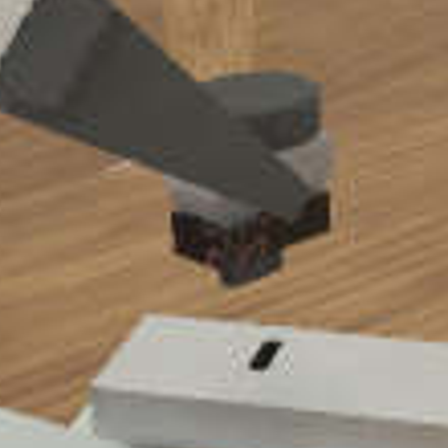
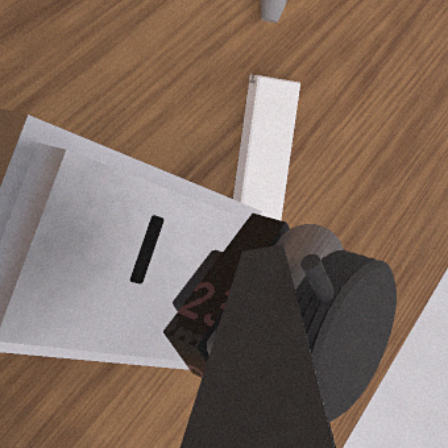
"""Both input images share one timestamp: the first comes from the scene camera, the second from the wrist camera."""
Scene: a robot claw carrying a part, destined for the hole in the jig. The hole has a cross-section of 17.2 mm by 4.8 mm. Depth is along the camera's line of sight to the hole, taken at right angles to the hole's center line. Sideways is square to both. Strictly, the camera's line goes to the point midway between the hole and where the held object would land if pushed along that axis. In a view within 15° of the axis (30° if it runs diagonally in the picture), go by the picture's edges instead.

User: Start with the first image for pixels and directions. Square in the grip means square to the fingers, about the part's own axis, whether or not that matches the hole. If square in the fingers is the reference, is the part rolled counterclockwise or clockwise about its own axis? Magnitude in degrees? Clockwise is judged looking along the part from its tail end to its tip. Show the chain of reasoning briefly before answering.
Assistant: Across its tip, its midline runs from x=226, y=286 to x=276, y=267
Square in the fingers, that would run from x=221, y=284 to x=280, y=269
So it's rolled about 11° counterclockwise
Answer: counterclockwise, 11°
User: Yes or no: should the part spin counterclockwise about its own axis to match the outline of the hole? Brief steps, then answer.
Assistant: Across its tip, its midline runs from x=226, y=286 to x=276, y=267
Matched to the hole, that would run from x=241, y=290 to x=260, y=263
So it's rolled about 30° clockwise
Answer: yes
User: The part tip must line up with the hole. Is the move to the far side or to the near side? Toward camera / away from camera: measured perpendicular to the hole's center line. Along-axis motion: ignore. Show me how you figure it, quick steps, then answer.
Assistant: The first image: tip at x=251, y=276, hole at x=265, y=354
The second image: tip at x=195, y=280, hole at x=147, y=249
Let g be the gap along the axis, d the offset away from the first image's camera, and s the offset to the right in the first image
s ≈ -3.0 mm
In the first image it looks 17.4 mm out along the axis: 0.91 g + 0.41 d = 17.4
In the second image it looks 3.0 mm across the axis (down is positive): -0.95 d - 0.32 s = 3.0
Solving: g = 20.1 mm, d = -2.1 mm
Answer: far side
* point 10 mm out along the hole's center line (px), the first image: x=265, y=314
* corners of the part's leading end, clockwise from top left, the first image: x=220, y=284, x=270, y=264, x=282, y=269, x=232, y=289
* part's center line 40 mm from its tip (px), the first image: x=251, y=106
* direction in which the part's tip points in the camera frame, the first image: [0.02, 0.90, 0.43]
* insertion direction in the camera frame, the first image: [0.03, 0.90, 0.43]
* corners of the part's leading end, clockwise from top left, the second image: x=212, y=249, x=218, y=260, x=178, y=313, x=171, y=302
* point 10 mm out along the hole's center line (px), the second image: x=175, y=259
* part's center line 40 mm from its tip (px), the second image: x=344, y=335
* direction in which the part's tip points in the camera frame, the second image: [-0.79, -0.15, 0.59]
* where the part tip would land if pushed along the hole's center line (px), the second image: x=137, y=258
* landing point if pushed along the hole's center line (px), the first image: x=252, y=358
